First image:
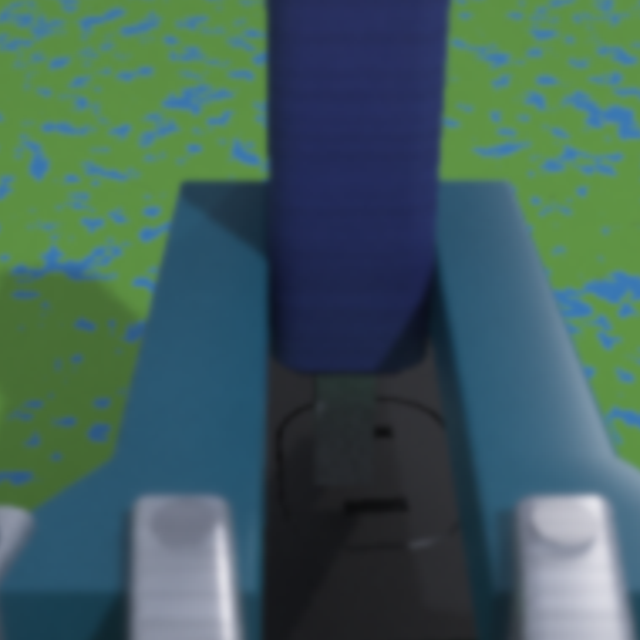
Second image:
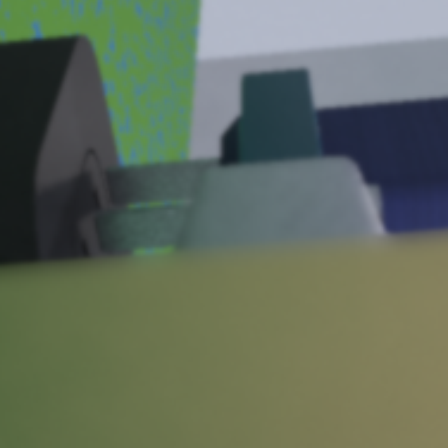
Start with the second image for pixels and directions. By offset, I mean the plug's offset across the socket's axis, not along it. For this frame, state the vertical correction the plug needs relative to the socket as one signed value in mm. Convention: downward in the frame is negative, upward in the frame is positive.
-4 mm
